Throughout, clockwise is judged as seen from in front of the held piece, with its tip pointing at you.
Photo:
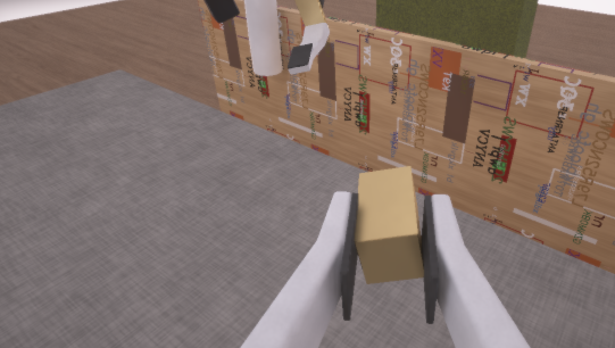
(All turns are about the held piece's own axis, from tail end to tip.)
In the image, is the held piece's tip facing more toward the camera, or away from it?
Away
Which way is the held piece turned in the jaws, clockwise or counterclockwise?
Clockwise
